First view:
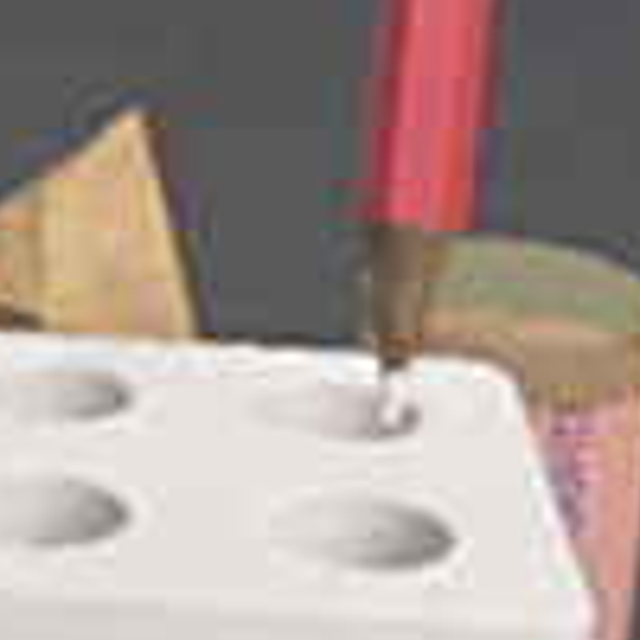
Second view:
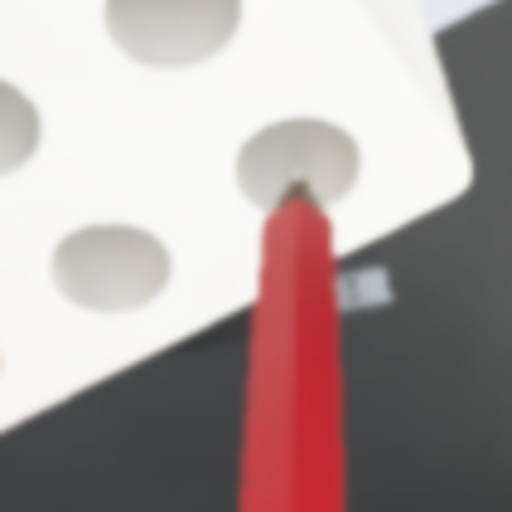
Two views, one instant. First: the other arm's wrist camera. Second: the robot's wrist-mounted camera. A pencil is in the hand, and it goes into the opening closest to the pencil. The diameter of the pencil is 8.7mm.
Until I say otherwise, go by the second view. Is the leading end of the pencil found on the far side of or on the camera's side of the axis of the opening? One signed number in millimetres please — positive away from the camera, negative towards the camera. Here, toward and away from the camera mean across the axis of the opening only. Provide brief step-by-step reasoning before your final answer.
The second view: leading end at (298, 175), opening at (296, 170)
The first view: leading end at (388, 424), opening at (359, 528)
Let g be the gap along the axis, d the offset away from the second view's camera, and s the offset to the right in the second view
s ≈ 0.1 mm
In the second view it looks 0.6 mm out along the axis: 0.65 g + 0.76 d = 0.6
In the first view it looks 8.8 mm out along the axis: 0.91 g - 0.39 d - 0.12 s = 8.8
Solving: g = 7.3 mm, d = -5.5 mm
=> -5.5
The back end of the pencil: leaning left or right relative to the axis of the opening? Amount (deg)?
Left, 4°
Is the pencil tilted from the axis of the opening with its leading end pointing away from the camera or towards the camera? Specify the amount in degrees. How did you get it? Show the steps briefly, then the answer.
If it were straight, the pencil would be seen about 41° from end-on
It's seen about 22° from end-on
Its back end leans 41 - 22 = 19° towards the camera, so its leading end points away from the camera
=> Away, 19°
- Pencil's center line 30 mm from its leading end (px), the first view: (426, 70)
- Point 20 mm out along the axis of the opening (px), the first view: (378, 299)
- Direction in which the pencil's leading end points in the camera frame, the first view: [-0.12, 0.99, -0.07]
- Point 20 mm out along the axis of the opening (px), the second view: (318, 289)
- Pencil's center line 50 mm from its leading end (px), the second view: (295, 401)
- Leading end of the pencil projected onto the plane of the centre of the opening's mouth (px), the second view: (291, 133)
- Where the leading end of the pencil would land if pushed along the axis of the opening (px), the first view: (381, 505)
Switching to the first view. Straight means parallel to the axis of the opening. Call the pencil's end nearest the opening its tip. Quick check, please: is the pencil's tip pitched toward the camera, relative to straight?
Yes
